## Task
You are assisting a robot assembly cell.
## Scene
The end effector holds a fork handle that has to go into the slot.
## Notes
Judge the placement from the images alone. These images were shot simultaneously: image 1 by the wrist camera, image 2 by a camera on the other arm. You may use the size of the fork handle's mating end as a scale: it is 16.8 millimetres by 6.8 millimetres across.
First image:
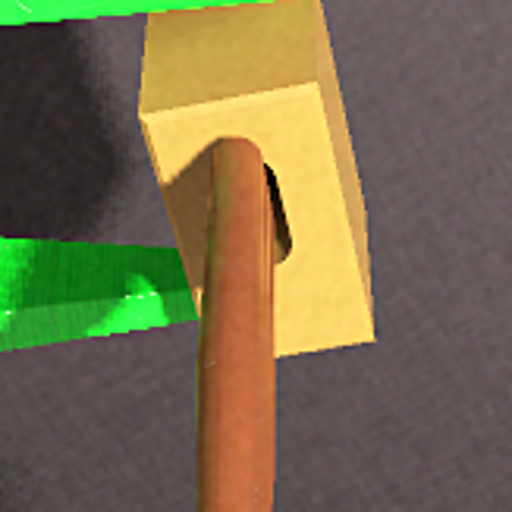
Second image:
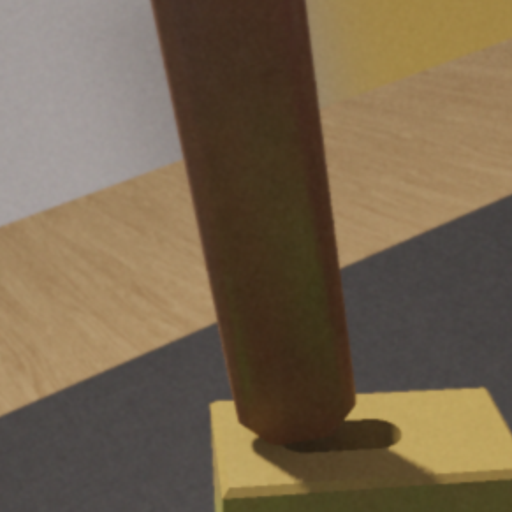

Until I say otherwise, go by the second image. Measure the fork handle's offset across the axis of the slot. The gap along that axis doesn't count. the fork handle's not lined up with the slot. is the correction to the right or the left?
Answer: to the right
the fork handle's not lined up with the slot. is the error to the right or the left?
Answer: to the left
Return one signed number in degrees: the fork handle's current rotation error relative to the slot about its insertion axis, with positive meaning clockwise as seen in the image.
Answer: 3
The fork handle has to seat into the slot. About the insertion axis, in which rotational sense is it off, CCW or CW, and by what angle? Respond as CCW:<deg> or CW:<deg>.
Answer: CW:3
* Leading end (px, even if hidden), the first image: [244, 183]
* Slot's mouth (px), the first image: [255, 214]
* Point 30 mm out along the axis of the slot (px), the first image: [254, 346]
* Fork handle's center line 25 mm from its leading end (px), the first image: [241, 264]
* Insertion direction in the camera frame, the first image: [-0.03, -0.68, 0.73]
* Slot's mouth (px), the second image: [340, 435]
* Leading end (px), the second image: [301, 433]
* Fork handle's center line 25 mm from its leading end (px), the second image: [273, 268]
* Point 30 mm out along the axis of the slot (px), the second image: [348, 234]
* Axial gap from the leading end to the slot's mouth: 0.9 mm
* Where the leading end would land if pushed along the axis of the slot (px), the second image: [301, 438]
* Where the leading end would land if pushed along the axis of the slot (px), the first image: [244, 180]
